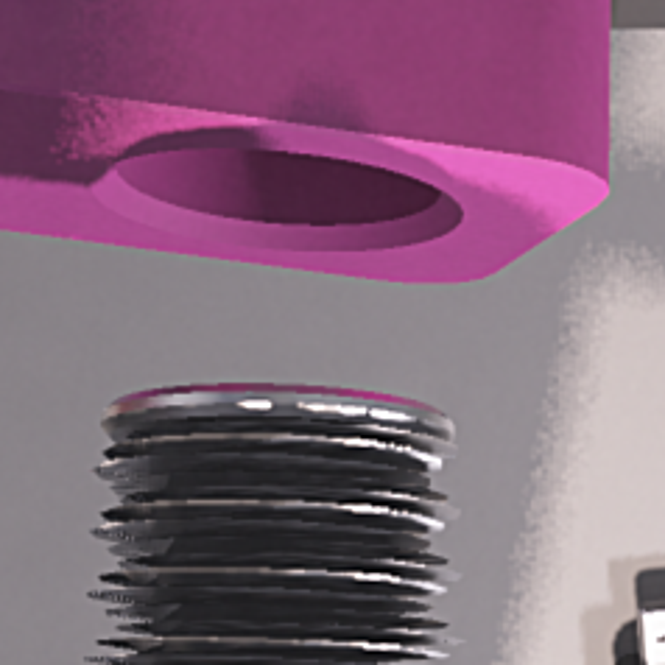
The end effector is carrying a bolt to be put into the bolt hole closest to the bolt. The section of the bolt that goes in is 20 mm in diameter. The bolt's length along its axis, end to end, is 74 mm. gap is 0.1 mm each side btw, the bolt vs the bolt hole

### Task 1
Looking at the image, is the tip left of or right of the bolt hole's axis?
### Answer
Right

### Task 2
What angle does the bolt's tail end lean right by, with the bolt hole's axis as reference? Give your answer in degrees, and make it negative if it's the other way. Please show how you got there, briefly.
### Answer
Tip at (276, 413)
10 mm back along its center line: (273, 607)
If it were straight, that would be at (262, 606)
The difference has a component of 10.5 px right
At about 19.08 px/mm, that's 10.5 / 19.08 = 0.6 mm
Its tail end leans asin(0.6 / 10) = 3° that way, so its tip points left
Answer: 3

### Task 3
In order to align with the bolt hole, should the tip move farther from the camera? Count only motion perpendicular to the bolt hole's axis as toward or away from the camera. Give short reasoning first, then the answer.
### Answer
Tip at (276, 413), bolt hole at (275, 204)
Gap along the axis ≈ 14.2 mm
Pushed straight in, it lands at (294, 163)
Its miss has a component of 42.4 px closer to the camera
Scale that way ≈ 4.58 px/mm
Offset = 42.4 / 4.58 = 9.3 mm
Answer: Yes
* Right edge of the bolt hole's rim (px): (439, 218)
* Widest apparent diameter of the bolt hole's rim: 327 px
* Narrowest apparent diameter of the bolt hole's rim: 86 px
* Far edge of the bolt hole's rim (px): (273, 244)
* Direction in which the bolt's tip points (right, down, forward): [0.04, -0.92, 0.40]
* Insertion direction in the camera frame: [0.09, -0.91, 0.40]
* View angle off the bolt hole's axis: 75°
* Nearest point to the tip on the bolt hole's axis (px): (258, 438)
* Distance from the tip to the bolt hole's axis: 9.3 mm
